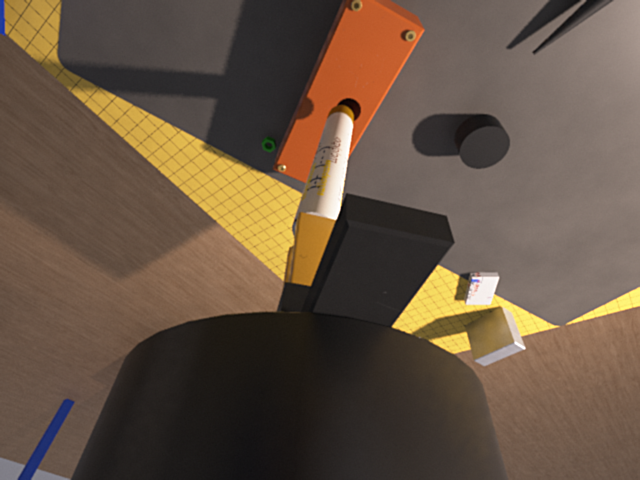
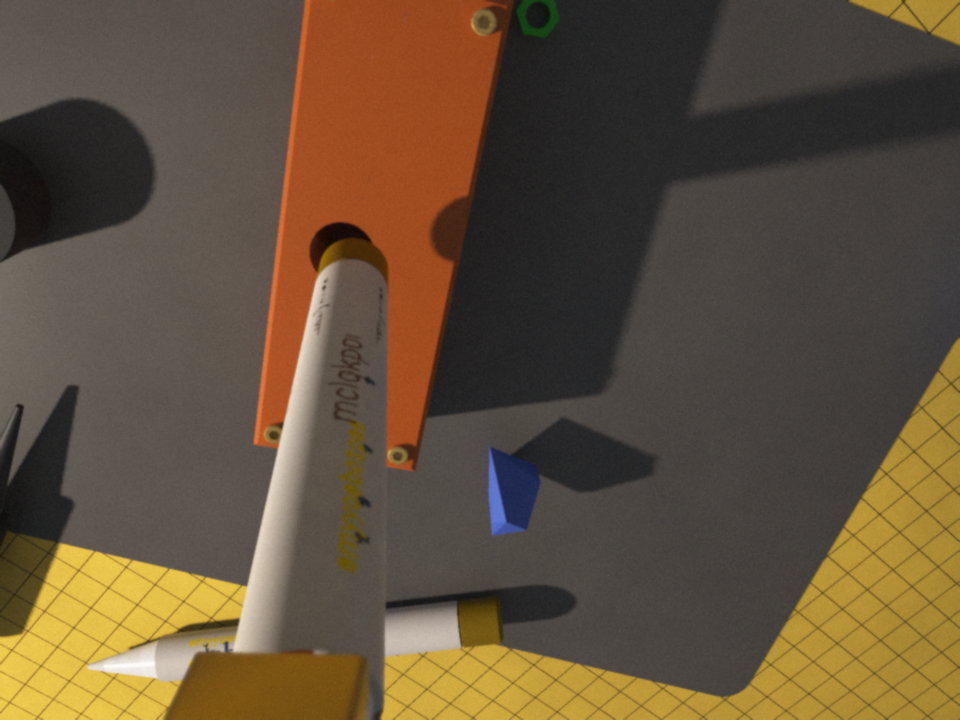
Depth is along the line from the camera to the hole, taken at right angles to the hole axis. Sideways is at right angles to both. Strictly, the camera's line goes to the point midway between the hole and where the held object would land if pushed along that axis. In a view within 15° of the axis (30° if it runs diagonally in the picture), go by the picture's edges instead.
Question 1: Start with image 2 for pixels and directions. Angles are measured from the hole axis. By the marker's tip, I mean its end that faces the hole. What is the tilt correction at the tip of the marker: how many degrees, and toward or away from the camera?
2° away from the camera
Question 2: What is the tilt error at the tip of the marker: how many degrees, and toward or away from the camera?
2° toward the camera
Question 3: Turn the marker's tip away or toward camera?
away
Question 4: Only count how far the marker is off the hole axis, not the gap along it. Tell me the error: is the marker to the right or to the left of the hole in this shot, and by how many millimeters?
To the right, 3.9 millimeters
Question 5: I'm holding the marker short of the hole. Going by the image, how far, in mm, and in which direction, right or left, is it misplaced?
3.9 mm, right
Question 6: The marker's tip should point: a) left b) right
b
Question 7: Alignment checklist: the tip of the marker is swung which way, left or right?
left
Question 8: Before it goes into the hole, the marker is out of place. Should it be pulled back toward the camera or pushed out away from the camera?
Pushed out
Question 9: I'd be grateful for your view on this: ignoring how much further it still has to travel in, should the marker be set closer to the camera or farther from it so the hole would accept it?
farther
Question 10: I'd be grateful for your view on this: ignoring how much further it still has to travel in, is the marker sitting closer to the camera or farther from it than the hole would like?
closer
